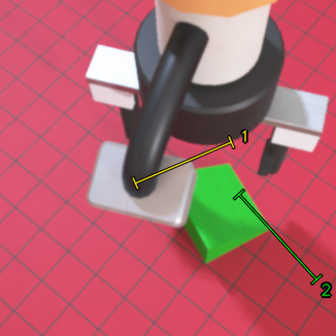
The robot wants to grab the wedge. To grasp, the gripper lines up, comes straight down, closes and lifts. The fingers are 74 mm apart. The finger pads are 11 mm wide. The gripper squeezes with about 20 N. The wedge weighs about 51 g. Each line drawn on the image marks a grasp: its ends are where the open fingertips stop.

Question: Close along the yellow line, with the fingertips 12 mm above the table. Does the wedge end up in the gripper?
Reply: No.
